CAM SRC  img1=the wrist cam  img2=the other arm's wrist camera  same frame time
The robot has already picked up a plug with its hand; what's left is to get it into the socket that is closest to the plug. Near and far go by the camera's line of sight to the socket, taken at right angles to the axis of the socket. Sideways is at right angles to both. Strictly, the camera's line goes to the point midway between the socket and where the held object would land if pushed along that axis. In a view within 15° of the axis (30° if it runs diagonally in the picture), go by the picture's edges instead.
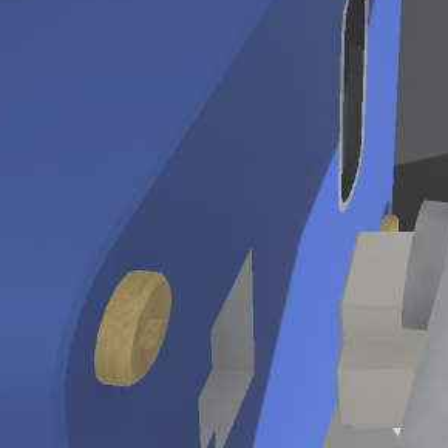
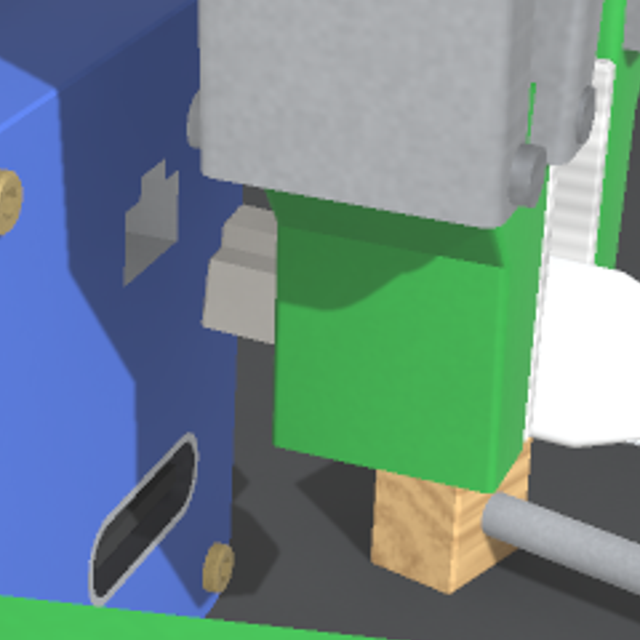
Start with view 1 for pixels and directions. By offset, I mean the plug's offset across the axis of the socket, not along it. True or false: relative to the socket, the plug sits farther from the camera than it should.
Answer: True

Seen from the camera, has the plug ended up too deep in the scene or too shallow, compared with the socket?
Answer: Too deep

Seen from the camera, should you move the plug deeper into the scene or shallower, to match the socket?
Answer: Shallower

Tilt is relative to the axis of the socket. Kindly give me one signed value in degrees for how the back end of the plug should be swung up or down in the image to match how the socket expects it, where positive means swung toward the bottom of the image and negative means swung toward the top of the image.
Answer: +6°

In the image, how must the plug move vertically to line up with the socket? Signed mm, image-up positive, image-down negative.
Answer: -2.3 mm

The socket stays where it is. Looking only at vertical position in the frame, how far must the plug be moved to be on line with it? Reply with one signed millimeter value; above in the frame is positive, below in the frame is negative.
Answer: -2.3 mm

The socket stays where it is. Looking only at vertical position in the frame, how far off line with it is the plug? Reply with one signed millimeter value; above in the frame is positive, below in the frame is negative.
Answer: +2.3 mm
